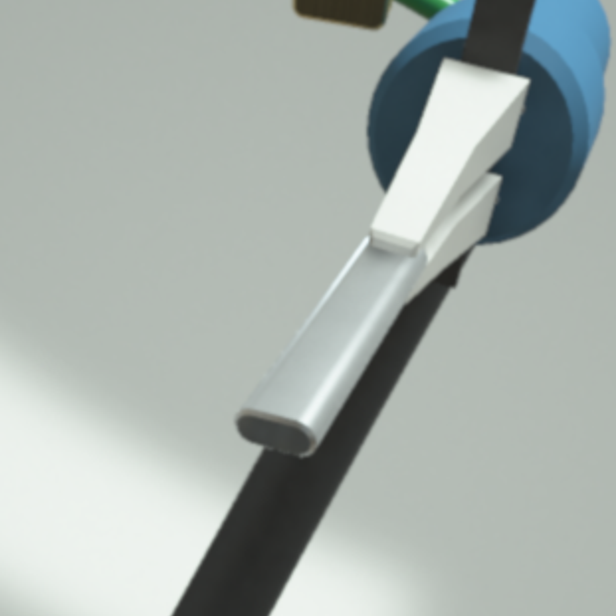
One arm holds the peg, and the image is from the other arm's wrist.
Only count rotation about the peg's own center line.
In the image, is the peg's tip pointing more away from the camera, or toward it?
toward
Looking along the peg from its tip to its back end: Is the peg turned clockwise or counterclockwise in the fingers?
counterclockwise
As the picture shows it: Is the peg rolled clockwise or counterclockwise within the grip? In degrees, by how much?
counterclockwise, 6.3 degrees
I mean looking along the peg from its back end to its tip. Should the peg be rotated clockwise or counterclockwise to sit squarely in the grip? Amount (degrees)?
counterclockwise, 6.3 degrees
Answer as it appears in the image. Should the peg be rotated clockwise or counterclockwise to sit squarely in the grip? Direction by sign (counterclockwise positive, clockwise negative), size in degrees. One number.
-6.3
